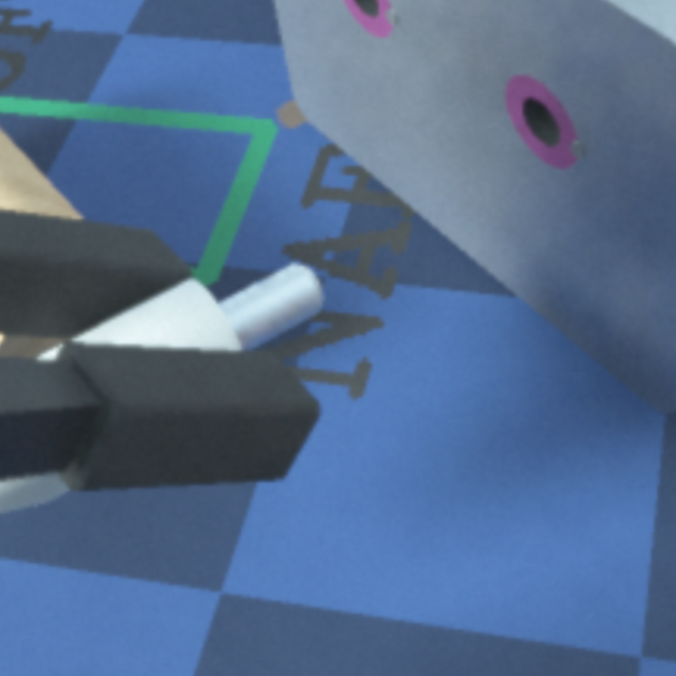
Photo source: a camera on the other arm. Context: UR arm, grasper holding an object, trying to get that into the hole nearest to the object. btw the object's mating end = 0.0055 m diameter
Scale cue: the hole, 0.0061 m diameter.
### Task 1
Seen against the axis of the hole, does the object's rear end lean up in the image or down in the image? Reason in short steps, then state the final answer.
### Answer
Tip at (313, 284)
10 mm back along its center line: (226, 330)
If it were straight, that would be at (231, 338)
The difference has a component of 8.8 px up in the image
At about 10.22 px/mm, that's 8.8 / 10.22 = 0.9 mm
Its rear end leans asin(0.9 / 10) = 5° that way, so its tip points down in the image
So: Up
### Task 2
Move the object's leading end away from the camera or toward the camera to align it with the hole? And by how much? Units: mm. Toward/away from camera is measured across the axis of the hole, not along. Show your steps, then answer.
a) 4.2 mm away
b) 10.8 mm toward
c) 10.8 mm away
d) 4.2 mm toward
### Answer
Tip at (313, 284), hole at (541, 122)
Gap along the axis ≈ 30.0 mm
Pushed straight in, it lands at (531, 141)
Its miss has a component of 18.6 px away from the camera
Scale that way ≈ 4.45 px/mm
Offset = 18.6 / 4.45 = 4.2 mm
So: d
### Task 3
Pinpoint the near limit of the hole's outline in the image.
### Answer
(553, 114)
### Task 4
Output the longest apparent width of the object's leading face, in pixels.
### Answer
38 px
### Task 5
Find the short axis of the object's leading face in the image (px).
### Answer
12 px
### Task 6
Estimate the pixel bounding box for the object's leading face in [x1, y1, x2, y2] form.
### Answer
[302, 267, 323, 301]
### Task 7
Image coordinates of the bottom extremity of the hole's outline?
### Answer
(556, 145)
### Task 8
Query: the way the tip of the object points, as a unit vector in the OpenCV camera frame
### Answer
[0.80, -0.42, 0.42]
